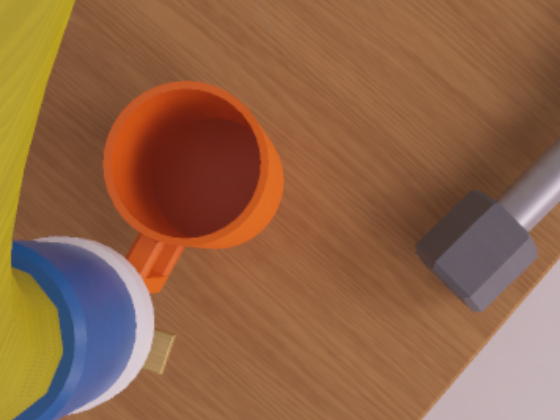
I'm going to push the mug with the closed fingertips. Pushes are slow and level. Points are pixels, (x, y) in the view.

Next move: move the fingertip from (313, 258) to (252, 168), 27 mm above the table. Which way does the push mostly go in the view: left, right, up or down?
up

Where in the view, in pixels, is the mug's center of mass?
(197, 185)

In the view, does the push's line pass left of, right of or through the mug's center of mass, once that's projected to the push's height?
Right of it

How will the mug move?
It slides, and turns counterclockwise by about 40° (seen from above).
